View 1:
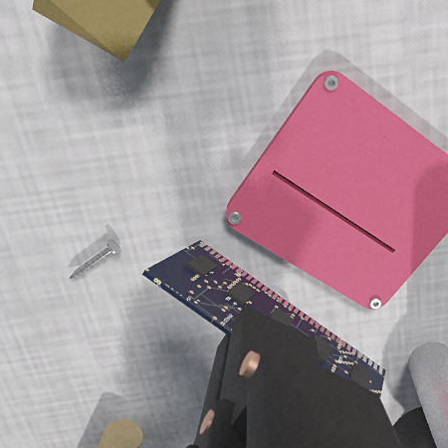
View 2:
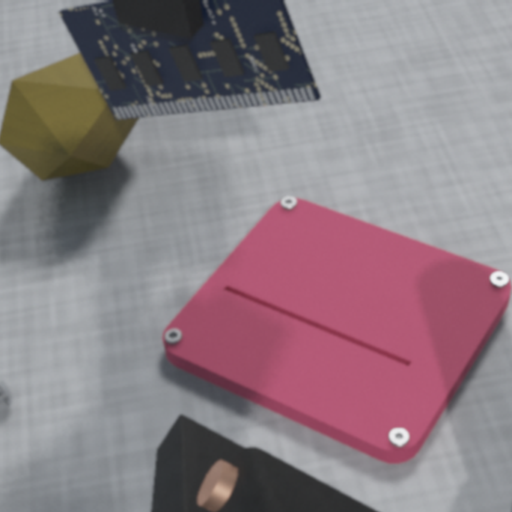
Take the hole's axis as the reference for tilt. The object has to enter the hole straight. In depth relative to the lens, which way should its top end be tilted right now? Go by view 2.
Toward the lens

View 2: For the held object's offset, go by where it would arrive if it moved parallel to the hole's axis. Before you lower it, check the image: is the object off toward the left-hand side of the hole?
Yes

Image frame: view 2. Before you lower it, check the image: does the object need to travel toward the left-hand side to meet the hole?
No

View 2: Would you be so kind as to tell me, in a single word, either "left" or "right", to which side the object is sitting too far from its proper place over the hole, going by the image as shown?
left

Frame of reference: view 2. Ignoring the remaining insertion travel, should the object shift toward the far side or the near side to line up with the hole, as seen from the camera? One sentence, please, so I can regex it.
It should shift toward the near side.

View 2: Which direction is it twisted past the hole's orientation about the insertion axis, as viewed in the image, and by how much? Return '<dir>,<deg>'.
counterclockwise,4

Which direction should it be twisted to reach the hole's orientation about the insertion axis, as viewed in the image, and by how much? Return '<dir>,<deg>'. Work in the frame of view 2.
clockwise,4

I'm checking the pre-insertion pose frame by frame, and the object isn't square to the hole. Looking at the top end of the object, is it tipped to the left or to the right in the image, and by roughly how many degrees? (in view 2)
To the left, about 17°

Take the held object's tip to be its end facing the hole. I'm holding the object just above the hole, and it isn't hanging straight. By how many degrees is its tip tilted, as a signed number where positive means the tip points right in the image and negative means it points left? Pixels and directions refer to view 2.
17°
